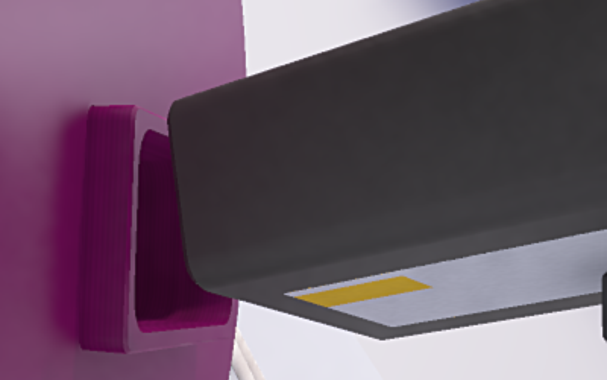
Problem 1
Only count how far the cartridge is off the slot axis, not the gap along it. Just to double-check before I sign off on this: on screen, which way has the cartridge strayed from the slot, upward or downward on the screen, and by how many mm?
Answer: Upward, 1.2 mm

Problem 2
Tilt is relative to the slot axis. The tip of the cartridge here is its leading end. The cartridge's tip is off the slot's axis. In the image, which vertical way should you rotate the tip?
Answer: Up

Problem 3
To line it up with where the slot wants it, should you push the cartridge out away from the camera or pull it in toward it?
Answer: Push out

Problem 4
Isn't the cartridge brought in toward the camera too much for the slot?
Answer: Yes

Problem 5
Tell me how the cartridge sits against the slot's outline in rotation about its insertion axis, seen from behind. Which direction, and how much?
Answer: Clockwise, 9 degrees

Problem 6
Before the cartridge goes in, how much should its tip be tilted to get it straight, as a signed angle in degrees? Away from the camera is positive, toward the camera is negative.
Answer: -15°
